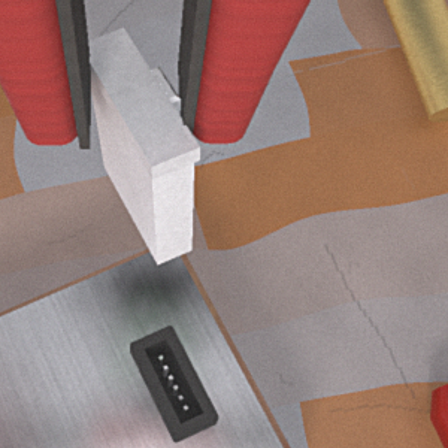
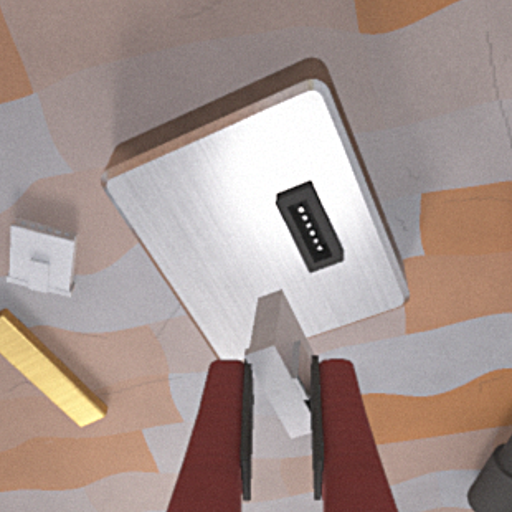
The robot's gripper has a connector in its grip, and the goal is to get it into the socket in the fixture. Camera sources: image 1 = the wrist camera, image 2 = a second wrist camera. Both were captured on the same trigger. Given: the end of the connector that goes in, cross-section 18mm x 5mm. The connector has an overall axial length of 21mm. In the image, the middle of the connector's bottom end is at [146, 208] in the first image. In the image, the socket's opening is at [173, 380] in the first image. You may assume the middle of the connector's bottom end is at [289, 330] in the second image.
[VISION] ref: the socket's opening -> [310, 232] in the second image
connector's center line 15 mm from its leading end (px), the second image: [284, 375]
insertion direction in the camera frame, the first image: [0.03, 0.30, 0.95]
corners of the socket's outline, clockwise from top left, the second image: [286, 206], [306, 199], [333, 256], [314, 263]
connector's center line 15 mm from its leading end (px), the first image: [139, 130]
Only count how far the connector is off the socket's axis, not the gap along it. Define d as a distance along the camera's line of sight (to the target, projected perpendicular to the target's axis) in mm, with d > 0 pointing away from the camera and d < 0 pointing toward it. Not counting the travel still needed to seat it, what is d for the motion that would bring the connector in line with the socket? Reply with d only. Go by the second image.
9.9
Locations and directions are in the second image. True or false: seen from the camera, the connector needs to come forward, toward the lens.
False
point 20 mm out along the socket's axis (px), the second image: [311, 274]
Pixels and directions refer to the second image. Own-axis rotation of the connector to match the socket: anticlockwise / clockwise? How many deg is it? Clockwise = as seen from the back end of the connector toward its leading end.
0 degrees
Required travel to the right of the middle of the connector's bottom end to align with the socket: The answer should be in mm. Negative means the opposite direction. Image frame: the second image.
4.7
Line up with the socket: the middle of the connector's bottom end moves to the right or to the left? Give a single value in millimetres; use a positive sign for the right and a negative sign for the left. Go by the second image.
4.7
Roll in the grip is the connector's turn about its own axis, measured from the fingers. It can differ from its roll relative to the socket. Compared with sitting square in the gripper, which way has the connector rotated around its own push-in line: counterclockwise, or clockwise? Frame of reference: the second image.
It has rotated counterclockwise, by 24 degrees.
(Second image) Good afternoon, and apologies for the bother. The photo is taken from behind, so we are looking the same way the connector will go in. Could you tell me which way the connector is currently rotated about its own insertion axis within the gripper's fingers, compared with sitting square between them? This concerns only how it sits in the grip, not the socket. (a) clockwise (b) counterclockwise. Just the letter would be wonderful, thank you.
b
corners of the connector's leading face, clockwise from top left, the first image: [104, 168], [136, 155], [191, 251], [157, 266]
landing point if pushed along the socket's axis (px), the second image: [292, 197]
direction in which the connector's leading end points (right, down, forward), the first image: [0.07, 0.39, 0.92]
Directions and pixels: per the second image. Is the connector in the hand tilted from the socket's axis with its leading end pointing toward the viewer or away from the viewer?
away
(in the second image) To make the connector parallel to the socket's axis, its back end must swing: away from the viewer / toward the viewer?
away
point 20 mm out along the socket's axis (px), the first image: [176, 352]
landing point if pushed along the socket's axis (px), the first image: [150, 338]
